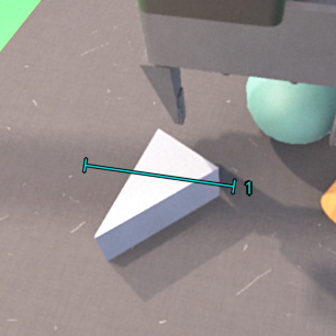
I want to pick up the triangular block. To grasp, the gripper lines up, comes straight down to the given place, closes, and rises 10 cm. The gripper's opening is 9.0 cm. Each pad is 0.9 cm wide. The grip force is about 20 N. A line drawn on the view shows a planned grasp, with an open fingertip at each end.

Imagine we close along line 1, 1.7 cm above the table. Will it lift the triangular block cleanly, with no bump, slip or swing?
Yes.
